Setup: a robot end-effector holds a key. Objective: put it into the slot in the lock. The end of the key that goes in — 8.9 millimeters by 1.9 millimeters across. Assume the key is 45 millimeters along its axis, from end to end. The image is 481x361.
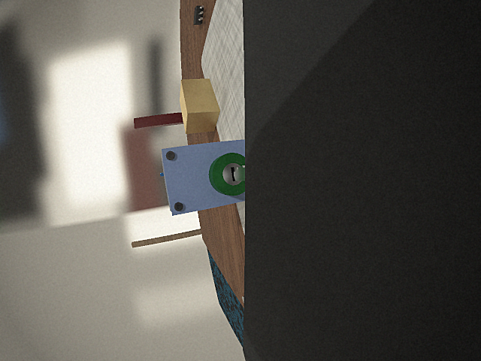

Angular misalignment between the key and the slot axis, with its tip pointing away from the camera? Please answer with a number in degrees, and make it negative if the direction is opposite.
0.0
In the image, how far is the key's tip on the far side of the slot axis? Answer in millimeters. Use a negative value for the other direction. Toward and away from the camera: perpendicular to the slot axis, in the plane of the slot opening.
-1.0
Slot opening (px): (233, 174)
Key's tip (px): (235, 174)
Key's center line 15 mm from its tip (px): (244, 172)
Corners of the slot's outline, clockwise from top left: (230, 167), (234, 166), (236, 180), (232, 181)
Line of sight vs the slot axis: 19.8 degrees
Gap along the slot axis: 6.3 mm
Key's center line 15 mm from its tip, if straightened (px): (244, 172)
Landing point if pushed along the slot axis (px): (232, 174)
